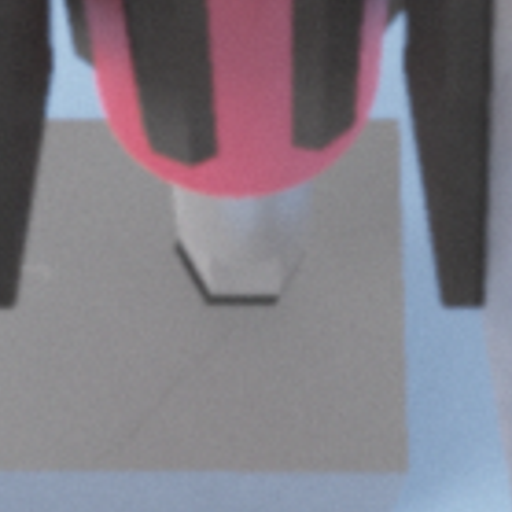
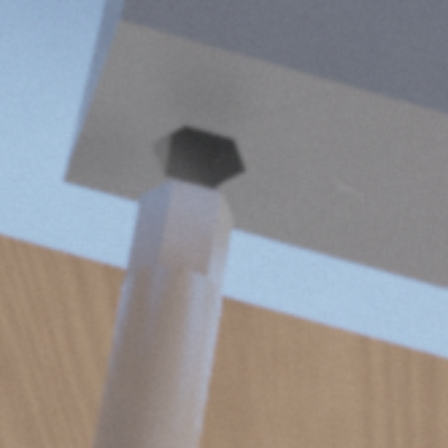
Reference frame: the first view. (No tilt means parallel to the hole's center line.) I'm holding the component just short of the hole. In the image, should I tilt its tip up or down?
Up

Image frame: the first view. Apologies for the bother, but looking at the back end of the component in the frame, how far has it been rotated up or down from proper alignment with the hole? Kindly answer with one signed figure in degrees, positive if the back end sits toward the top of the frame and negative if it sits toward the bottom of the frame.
+3.3°

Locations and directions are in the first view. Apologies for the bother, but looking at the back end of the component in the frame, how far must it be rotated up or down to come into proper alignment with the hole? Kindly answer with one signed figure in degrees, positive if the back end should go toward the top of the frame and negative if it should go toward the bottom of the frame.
-3.3°

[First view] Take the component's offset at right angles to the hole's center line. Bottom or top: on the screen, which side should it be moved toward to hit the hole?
top

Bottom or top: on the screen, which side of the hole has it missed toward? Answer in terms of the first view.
bottom
